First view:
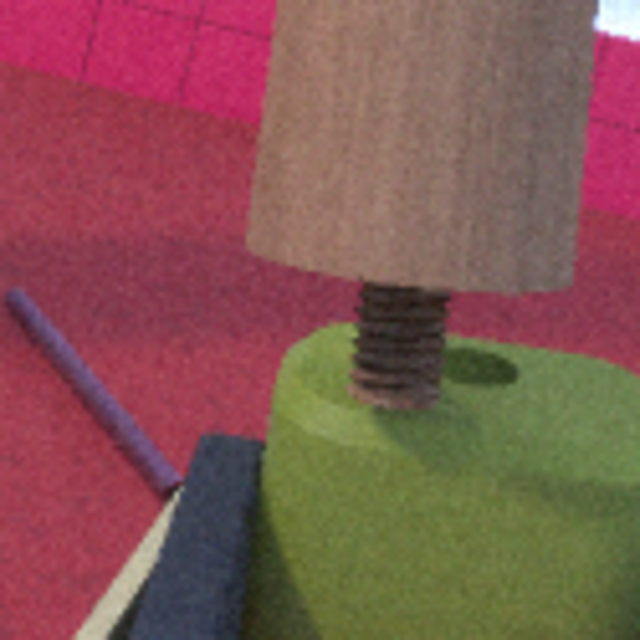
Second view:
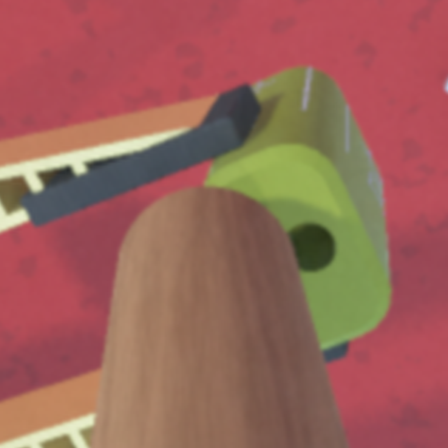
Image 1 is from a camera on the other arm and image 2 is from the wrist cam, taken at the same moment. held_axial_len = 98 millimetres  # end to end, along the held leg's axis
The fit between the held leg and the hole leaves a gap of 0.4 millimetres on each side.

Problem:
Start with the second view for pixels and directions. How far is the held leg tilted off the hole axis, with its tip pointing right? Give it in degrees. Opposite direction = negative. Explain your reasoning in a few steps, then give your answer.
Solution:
Tip at [205, 249]
50 mm back along its center line: [213, 385]
If it were straight, that would be at [149, 427]
The difference has a component of 55.1 px right
At about 8.6 px/mm, that's 55.1 / 8.6 = 6.4 mm
Its rear end leans asin(6.4 / 50) = 7° that way, so its tip points left
So: -7

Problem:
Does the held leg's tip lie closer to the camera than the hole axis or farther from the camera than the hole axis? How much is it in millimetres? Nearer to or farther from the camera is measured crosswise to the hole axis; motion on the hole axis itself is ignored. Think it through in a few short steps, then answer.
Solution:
The second view: tip at [205, 249], hole at [309, 247]
The first view: tip at [393, 398], hole at [473, 366]
Let g be the gap along the axis, d the offset away from the second view's camera, and s the offset to the right in the second view
s ≈ -16.5 mm
In the second view it looks 1.9 mm out along the axis: 0.41 g + 0.9 d + 0.1 s = 1.9
In the first view it looks -3.5 mm out along the axis: 0.93 g - 0.19 d + 0.32 s = -3.5
Solving: g = 2.5 mm, d = 2.8 mm
So: Farther, 2.8 mm

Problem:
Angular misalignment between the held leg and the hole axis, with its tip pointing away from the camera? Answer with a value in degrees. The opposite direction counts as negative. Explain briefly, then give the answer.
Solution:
If it were straight, the held leg would be seen about 26° from end-on
It's seen about 18° from end-on
Its rear end leans 26 - 18 = 8° closer to the camera, so its tip points farther from the camera
So: 8
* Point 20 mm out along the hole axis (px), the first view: [506, 157]
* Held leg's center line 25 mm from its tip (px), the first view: [428, 92]
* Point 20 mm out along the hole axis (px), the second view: [304, 305]
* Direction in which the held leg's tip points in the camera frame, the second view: [-0.04, -0.17, 0.98]
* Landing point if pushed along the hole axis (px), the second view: [207, 243]
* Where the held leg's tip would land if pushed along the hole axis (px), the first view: [388, 426]

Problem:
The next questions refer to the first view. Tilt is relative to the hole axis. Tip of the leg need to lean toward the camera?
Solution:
No

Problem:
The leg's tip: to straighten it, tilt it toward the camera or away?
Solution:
Away, by 10°.
